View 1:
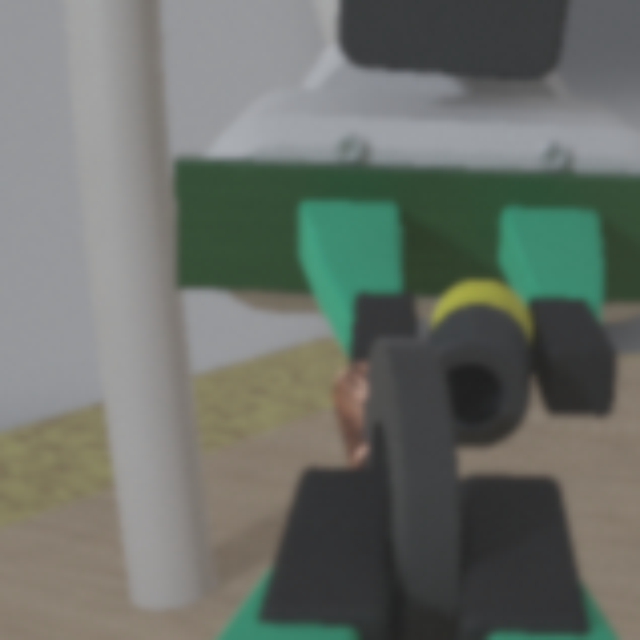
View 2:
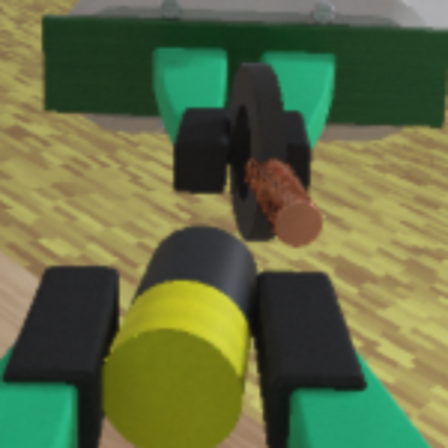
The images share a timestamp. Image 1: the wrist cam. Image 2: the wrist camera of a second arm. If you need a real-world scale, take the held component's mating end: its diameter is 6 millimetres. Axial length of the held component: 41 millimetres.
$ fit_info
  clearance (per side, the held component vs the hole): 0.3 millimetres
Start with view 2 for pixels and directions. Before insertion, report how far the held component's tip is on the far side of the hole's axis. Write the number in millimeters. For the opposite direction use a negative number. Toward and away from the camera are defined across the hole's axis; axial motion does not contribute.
-4.2
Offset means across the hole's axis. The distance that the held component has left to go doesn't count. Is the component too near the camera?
Yes
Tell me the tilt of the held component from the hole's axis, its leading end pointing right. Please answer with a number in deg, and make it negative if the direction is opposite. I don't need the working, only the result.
14
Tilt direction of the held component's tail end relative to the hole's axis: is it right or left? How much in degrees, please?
Left, 14 degrees
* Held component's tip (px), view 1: [362, 391]
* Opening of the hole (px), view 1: [471, 396]
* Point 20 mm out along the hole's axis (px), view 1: [459, 476]
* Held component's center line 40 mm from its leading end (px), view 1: [431, 598]
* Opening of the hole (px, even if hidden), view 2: [203, 276]
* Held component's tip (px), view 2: [299, 225]
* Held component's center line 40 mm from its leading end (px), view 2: [240, 129]
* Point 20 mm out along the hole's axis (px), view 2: [221, 213]
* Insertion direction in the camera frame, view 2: [-0.12, 0.28, -0.95]
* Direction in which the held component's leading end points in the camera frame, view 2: [0.13, 0.31, -0.94]
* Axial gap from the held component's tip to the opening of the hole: 9.1 mm
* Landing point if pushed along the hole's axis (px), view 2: [298, 255]
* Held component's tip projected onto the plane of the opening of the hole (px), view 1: [374, 360]
